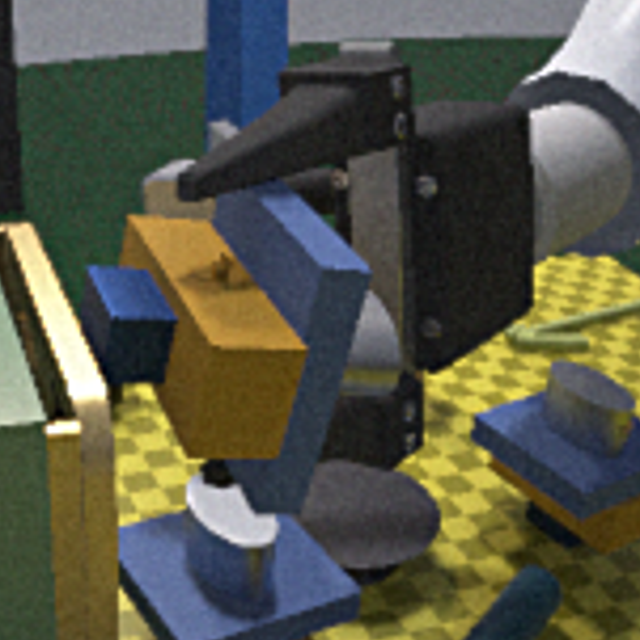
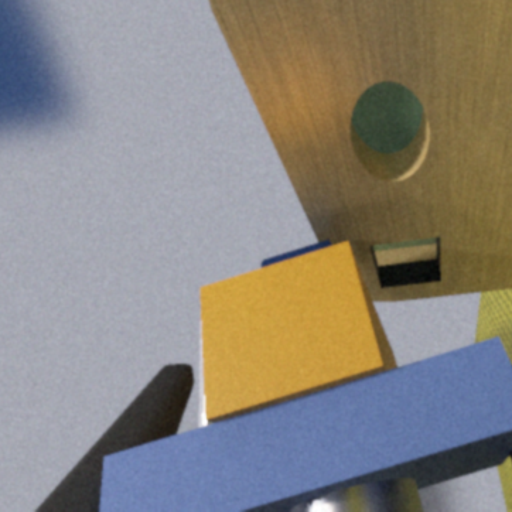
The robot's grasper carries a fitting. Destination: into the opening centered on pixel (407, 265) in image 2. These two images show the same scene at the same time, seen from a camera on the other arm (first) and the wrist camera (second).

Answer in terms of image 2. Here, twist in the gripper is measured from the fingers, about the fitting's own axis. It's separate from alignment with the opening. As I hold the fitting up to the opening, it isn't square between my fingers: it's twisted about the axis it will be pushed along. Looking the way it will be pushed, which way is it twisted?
Counterclockwise
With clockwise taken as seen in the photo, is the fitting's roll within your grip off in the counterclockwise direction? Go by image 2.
Yes
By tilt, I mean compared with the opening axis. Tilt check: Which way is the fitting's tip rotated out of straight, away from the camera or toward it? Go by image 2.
The tip is rotated 2° away from the camera.
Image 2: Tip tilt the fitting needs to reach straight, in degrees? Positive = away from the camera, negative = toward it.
-2°
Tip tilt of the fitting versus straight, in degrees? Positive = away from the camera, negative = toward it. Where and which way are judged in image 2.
+2°
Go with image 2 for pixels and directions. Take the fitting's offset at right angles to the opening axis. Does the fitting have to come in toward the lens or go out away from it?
out
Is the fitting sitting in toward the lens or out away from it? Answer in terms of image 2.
in
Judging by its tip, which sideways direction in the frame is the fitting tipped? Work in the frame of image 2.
Left
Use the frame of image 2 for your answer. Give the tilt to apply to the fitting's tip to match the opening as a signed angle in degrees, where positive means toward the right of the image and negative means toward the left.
+10°
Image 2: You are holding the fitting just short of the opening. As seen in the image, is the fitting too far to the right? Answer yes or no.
No
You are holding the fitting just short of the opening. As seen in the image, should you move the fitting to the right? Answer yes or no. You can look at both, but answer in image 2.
Yes
